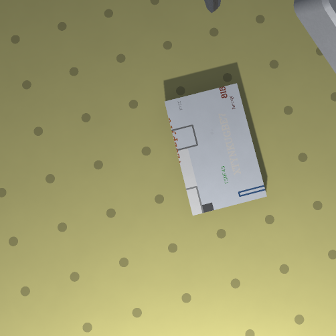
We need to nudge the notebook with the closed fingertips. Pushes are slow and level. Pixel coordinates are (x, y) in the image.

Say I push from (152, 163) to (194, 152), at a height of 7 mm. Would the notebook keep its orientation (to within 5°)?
Yes.
